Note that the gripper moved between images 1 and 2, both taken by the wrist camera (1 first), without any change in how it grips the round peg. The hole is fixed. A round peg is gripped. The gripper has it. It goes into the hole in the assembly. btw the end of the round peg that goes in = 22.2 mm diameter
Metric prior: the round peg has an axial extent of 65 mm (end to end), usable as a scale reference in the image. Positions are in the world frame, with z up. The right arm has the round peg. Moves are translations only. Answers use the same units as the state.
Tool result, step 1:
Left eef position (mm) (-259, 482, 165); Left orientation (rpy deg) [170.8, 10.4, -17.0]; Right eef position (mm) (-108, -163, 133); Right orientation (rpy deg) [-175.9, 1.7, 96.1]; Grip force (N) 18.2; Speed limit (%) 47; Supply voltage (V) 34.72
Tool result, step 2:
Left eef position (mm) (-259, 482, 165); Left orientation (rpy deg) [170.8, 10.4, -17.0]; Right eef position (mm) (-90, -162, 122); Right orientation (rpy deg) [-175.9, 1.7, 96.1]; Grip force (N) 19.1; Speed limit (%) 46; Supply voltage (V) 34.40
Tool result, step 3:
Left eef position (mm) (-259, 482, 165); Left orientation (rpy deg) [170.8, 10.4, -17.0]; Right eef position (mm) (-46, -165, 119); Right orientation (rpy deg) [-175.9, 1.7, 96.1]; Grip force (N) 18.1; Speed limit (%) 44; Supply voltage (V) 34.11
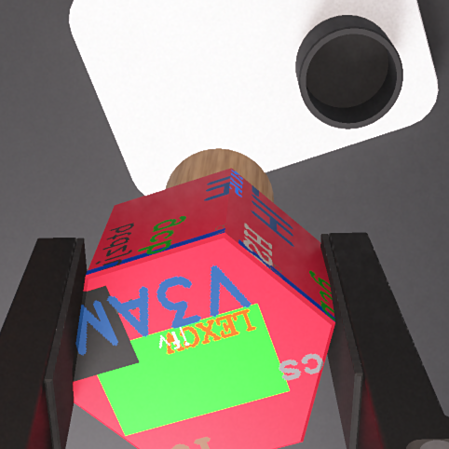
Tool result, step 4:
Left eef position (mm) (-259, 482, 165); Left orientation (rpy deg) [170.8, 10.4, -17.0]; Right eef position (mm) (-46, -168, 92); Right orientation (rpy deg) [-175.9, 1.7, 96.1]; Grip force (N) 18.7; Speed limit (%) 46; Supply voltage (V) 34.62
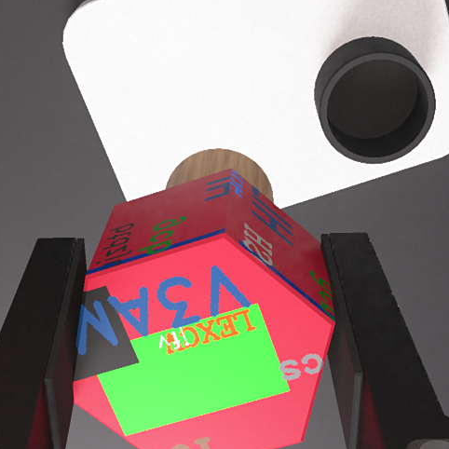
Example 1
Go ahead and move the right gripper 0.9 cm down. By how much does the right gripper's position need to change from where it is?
(0, 0, -9)
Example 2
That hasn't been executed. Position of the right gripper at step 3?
(-46, -165, 119)
